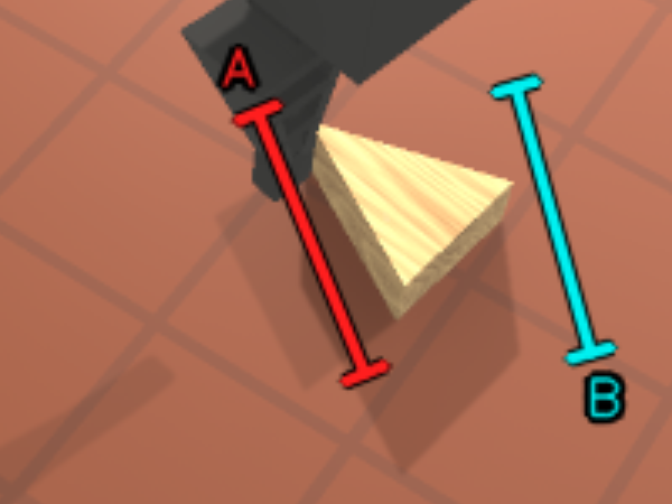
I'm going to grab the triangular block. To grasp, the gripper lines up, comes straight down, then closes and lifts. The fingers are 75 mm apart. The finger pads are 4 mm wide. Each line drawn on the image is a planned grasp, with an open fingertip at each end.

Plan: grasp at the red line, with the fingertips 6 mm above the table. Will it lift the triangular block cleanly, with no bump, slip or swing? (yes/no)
no
